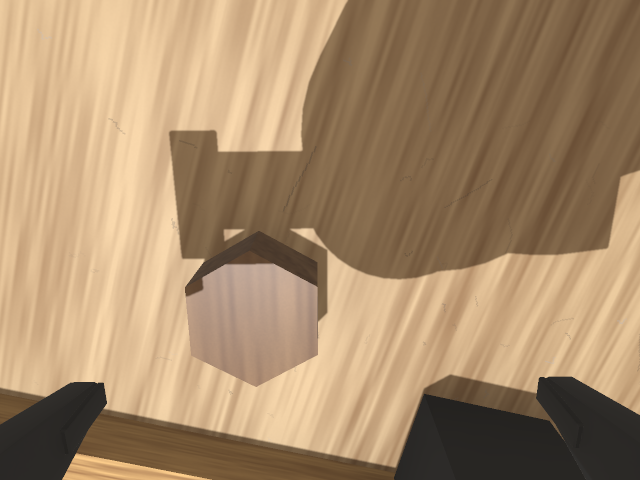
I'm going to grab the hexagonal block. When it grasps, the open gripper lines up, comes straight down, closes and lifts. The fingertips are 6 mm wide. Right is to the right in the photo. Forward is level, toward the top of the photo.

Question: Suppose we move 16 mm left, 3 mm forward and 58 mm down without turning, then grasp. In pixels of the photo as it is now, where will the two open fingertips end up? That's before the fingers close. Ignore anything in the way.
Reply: [133, 286] and [416, 282]

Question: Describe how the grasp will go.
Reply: It's held firmly, and lifts cleanly.

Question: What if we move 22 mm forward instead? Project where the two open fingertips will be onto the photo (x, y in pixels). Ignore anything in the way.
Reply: [92, 304] and [550, 298]
